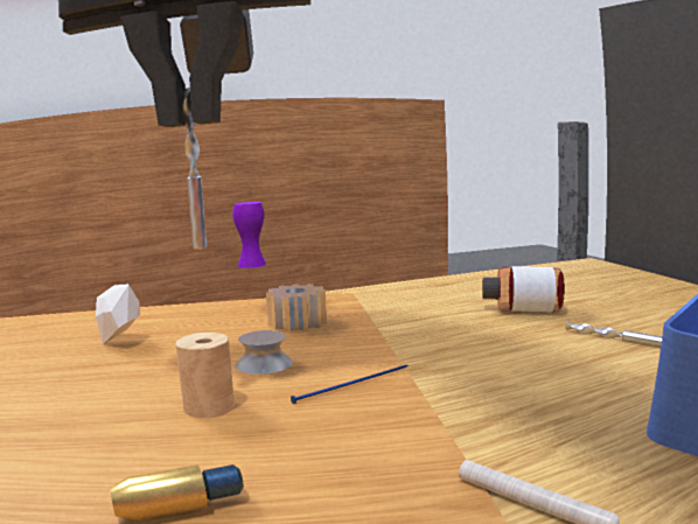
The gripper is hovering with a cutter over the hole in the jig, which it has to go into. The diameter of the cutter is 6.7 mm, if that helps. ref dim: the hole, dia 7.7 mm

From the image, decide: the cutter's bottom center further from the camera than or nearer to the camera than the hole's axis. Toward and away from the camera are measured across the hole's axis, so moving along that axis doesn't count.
further
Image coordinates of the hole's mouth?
(204, 340)
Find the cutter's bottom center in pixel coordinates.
(200, 248)
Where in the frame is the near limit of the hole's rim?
(204, 343)
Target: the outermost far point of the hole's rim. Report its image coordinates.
(203, 338)
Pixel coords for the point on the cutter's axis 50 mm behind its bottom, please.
(191, 139)
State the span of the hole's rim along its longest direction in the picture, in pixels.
16 px
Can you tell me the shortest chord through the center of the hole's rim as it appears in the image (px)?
5 px
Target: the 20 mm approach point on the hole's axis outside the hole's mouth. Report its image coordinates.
(199, 299)
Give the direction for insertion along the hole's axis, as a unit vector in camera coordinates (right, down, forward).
[0.06, 0.96, 0.28]
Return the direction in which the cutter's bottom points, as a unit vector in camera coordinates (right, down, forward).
[0.06, 0.96, 0.28]
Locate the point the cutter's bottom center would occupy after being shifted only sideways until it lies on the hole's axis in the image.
(195, 251)
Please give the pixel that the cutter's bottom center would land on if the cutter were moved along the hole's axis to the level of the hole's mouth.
(208, 335)
